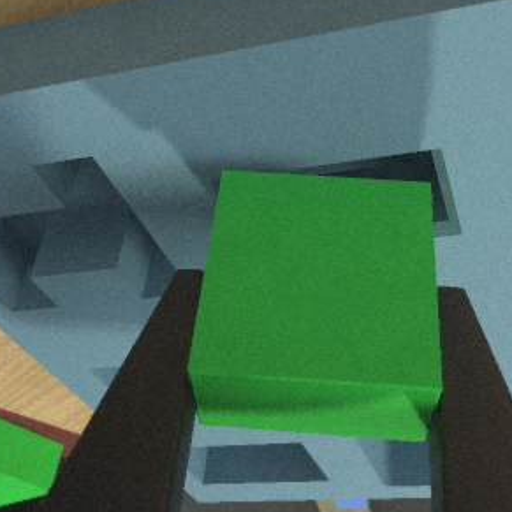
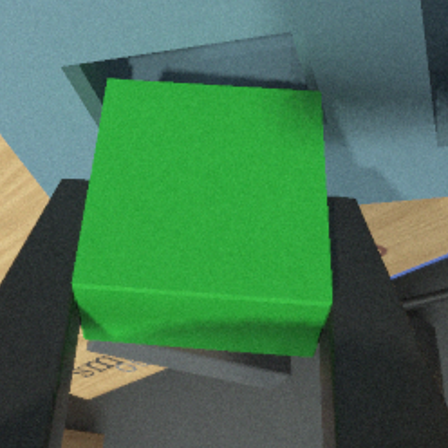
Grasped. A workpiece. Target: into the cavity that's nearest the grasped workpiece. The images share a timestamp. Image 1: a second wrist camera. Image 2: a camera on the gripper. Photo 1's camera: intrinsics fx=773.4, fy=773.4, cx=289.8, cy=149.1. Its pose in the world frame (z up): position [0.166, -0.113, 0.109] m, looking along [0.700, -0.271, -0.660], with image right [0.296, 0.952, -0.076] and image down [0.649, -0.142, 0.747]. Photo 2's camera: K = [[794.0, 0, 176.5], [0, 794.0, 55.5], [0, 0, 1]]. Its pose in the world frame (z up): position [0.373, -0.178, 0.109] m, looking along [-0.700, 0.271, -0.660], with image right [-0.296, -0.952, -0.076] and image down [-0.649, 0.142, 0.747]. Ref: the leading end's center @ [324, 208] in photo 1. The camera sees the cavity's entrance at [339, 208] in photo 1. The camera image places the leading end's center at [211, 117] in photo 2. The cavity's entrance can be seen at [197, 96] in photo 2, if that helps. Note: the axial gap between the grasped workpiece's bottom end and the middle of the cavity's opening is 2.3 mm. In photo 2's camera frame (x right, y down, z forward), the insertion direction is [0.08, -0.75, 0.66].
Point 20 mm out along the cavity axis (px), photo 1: [334, 306]
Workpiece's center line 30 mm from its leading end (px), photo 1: [314, 367]
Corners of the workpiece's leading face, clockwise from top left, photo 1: [225, 169], [427, 182], [414, 243], [231, 231]
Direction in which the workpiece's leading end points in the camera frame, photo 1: [0.08, -0.75, 0.66]
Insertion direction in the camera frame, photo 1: [0.08, -0.75, 0.66]
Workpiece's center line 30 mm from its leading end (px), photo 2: [201, 281]
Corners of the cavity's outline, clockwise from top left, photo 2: [75, 72], [291, 40], [314, 118], [118, 142]
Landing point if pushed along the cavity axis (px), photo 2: [212, 107]
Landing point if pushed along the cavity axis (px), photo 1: [324, 197]
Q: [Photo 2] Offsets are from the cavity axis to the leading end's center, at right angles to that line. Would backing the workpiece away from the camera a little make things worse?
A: Yes
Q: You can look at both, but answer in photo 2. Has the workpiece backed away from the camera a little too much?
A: Yes
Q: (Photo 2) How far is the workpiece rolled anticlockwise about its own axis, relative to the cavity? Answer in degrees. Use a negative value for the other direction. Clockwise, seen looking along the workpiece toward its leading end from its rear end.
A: -17
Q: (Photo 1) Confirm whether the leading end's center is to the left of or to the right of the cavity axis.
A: Left
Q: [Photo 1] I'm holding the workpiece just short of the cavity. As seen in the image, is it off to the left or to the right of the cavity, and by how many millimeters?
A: To the left, 2.6 mm
